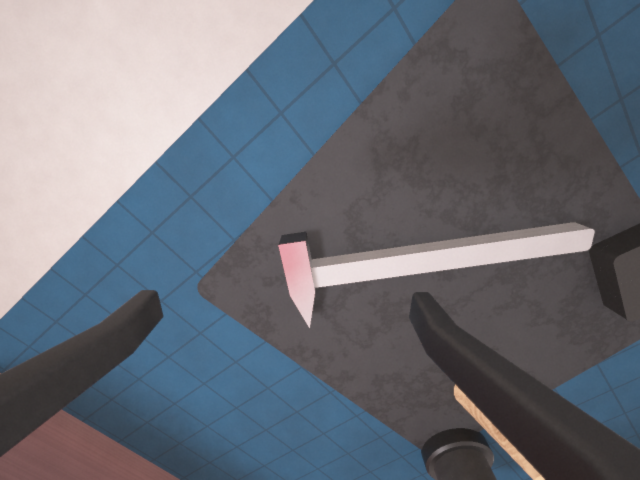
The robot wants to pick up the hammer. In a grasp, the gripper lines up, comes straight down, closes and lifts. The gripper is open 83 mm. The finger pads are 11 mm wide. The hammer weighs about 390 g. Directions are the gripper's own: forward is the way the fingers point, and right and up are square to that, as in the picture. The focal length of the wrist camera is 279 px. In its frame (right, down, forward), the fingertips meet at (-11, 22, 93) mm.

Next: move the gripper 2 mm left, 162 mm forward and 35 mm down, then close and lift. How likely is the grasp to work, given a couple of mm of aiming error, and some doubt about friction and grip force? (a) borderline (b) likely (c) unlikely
a

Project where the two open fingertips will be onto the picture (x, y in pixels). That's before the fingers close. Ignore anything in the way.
(258, 232) and (348, 233)

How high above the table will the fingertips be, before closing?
8 mm
